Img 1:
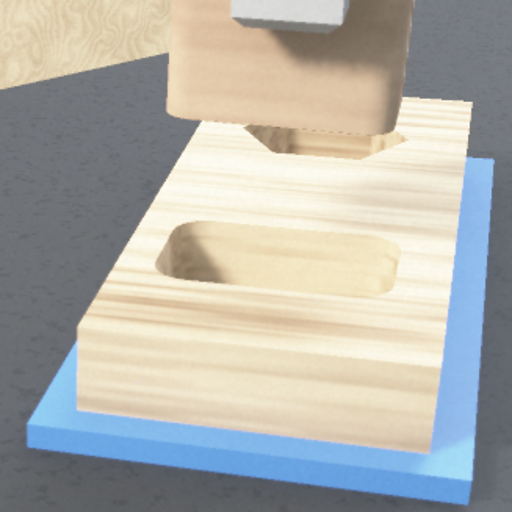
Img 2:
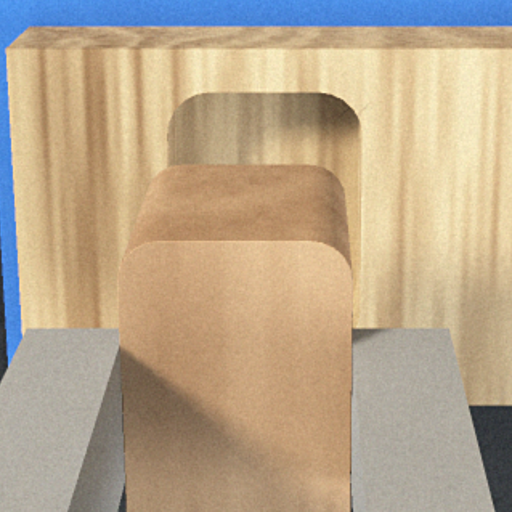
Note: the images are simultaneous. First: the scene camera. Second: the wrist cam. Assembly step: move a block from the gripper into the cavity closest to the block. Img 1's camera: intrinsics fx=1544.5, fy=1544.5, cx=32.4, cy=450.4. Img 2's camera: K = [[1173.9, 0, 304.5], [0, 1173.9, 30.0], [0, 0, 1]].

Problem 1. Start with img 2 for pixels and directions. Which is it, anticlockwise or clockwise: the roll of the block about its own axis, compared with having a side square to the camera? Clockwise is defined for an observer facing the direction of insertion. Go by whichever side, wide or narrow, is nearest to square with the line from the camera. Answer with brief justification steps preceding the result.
Across its leading end, its midline runs from [149, 303] to [344, 303]
Square to the camera, that would run from [149, 293] to [344, 312]
So it's rolled about 6° anticlockwise
So: anticlockwise

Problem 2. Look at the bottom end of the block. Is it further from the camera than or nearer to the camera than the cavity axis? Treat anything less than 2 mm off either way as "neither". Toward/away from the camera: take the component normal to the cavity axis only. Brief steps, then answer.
Img 2: leading end at [247, 303], cavity at [265, 224]
Img 1: leading end at [285, 105], cavity at [278, 256]
Let g be the gap along the axis, d the offset away from img 2's camera, and s the offset to the right in img 2
s ≈ -1.5 mm
In img 2 it looks 10.2 mm out along the axis: 0.38 g + 0.93 d + 0.01 s = 10.2
In img 1 it looks 25.7 mm out along the axis: 0.93 g - 0.08 d + 0.37 s = 25.7
Solving: g = 28.2 mm, d = -0.5 mm
So: neither

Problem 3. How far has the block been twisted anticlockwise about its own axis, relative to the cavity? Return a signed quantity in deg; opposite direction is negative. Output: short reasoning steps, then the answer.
Across its leading end, its midline runs from [149, 303] to [344, 303]
Matched to the cavity, that would run from [149, 303] to [344, 303]
So it's rolled about 0°
So: 0
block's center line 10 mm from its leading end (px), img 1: [290, 46]
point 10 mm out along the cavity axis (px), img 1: [282, 204]
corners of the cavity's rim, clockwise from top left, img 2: [165, 92], [362, 92], [359, 350], [172, 350]
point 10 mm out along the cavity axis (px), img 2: [263, 251]
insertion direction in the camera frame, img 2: [0.00, -0.22, 0.98]
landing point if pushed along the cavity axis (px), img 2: [256, 220]
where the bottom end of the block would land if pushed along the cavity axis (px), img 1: [274, 259]

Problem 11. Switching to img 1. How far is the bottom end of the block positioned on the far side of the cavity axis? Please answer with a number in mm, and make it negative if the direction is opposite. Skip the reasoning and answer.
-1.3
